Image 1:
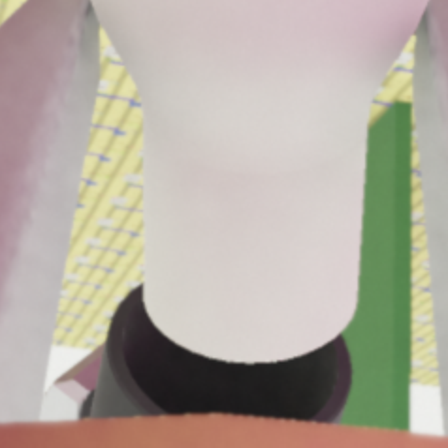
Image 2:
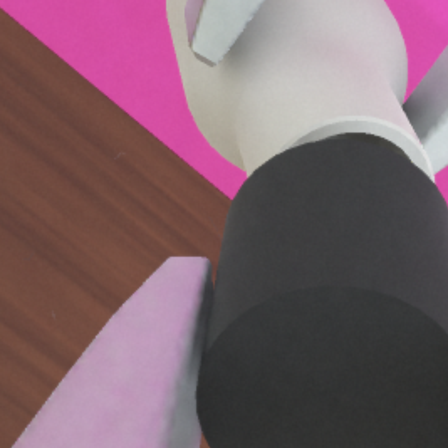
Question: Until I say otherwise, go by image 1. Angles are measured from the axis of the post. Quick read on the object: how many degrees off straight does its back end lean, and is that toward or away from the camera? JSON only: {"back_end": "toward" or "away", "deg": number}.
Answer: {"back_end": "away", "deg": 6}
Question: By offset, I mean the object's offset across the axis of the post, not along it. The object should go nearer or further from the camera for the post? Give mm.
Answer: Nearer, 1.9 mm.
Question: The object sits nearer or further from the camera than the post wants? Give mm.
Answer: Further, 1.9 mm.
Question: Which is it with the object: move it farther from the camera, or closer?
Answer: Move it closer to the camera, 1.9 mm.
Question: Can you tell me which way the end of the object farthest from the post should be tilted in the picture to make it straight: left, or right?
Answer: Right
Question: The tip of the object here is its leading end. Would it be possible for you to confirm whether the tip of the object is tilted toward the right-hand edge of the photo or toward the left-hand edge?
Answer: It is tilted toward the right-hand edge.
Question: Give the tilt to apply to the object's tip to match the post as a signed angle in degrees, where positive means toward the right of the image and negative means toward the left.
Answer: -10°
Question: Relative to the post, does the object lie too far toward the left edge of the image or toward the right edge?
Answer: It lies too far toward the left edge.
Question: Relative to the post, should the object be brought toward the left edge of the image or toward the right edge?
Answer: It should be brought toward the right edge.
